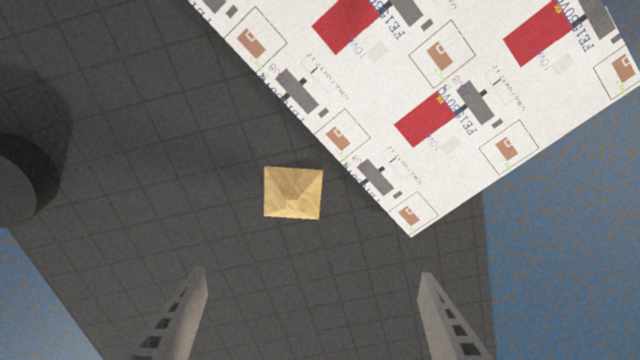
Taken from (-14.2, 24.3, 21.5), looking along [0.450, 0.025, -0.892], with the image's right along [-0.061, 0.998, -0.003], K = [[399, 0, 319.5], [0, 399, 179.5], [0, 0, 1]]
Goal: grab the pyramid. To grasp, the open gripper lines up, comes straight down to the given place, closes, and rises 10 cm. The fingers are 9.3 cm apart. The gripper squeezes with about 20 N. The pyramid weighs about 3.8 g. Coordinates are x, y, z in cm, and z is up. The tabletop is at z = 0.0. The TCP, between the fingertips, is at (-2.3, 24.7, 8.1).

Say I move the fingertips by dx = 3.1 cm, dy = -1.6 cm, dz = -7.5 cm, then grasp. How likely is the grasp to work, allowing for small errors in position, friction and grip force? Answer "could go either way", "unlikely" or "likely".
unlikely

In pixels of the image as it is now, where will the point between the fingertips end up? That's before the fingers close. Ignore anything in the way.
(287, 240)
